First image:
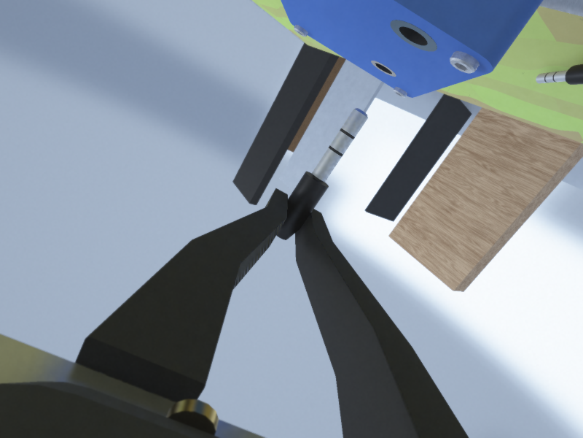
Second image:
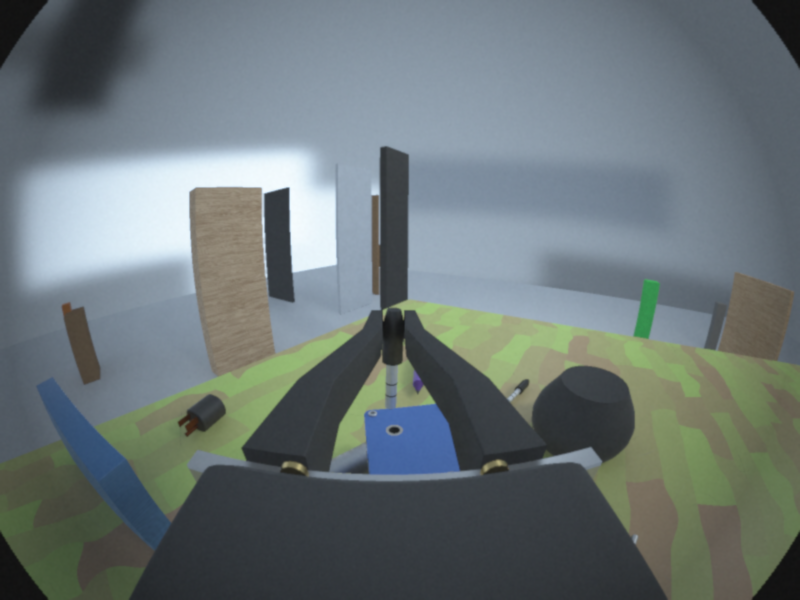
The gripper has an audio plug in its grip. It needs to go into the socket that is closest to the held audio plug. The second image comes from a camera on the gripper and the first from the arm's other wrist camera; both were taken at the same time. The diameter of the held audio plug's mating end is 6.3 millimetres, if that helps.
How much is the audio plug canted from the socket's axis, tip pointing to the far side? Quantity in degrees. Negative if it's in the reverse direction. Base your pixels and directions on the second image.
0
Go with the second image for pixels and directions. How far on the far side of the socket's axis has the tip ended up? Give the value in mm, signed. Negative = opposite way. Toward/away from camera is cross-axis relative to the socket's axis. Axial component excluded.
3.0
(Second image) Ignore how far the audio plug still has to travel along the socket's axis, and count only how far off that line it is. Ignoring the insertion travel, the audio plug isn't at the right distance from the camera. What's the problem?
It's too far from the camera.
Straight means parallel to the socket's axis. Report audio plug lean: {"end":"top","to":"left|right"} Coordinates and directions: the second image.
{"end":"top","to":"right"}
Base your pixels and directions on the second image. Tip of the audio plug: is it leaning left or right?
Left.
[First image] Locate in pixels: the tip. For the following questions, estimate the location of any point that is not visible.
[362, 111]
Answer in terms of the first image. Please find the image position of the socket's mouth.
[383, 68]
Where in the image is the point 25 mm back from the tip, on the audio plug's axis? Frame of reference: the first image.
[324, 168]
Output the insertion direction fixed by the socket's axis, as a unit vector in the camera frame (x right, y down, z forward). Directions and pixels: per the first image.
[0.49, -0.81, -0.30]
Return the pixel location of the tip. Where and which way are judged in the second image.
[390, 407]
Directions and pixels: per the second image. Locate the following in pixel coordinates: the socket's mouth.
[394, 430]
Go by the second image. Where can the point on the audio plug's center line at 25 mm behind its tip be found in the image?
[391, 369]
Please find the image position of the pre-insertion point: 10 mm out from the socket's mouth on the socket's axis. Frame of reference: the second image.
[394, 417]
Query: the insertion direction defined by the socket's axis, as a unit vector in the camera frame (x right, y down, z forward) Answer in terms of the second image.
[0.00, 0.97, 0.26]
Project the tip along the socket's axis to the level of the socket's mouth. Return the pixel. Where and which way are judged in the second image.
[390, 426]
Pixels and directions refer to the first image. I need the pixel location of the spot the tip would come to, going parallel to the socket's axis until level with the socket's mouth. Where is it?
[386, 72]
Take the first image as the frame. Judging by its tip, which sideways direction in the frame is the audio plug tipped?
Right
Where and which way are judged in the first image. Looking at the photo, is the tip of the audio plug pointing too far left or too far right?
It's pointing too far right.
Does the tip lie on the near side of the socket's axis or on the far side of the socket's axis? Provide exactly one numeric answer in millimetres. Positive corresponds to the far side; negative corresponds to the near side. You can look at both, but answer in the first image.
3.3
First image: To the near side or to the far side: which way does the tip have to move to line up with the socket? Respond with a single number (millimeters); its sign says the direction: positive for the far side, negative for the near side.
-3.3
